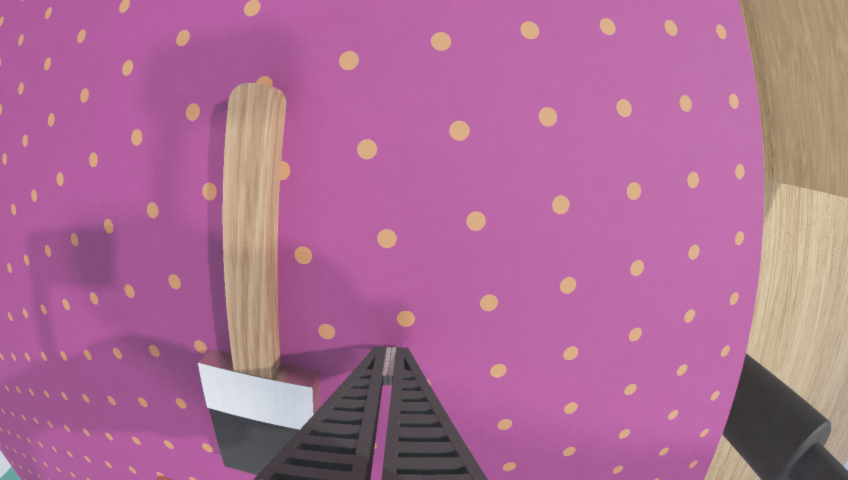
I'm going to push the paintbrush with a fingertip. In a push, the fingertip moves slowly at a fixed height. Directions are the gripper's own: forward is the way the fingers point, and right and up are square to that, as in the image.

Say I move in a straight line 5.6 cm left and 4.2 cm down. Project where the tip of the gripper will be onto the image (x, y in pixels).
(277, 418)

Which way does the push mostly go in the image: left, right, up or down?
left

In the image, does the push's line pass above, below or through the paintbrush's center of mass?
Below it

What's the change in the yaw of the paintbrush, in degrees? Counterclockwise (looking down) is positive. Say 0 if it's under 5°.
-15
